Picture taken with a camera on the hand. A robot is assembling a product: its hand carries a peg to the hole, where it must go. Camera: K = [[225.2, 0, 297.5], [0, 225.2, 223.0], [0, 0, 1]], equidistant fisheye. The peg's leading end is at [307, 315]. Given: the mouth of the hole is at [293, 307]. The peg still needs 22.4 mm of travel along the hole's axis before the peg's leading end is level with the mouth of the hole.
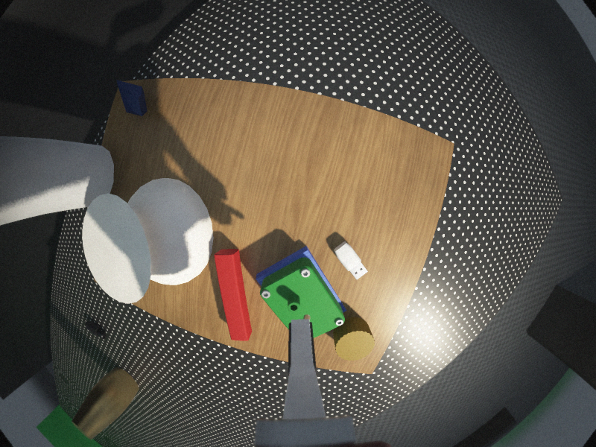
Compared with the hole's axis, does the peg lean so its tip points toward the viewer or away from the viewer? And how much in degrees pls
Can't tell exactly from this view: probably between 28° toward and 41° away. A closer look or another angle would help.
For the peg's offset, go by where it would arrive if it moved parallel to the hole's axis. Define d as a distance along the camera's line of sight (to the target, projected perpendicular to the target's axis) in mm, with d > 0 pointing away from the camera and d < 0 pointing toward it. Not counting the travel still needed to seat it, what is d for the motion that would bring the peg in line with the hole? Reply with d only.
9.5
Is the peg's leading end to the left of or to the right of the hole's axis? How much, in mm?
right, 9.0 mm
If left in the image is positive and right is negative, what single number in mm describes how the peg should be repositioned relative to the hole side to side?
+9.0 mm
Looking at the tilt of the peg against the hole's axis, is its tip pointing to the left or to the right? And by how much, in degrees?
Hard to tell from this view: somewhere between 3° left and 59° right. I'd look again from closer, or from another side.
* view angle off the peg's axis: 48°
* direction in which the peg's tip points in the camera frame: [0.26, -0.38, 0.89]
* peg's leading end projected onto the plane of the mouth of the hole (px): [306, 296]
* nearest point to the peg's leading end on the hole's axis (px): [294, 327]
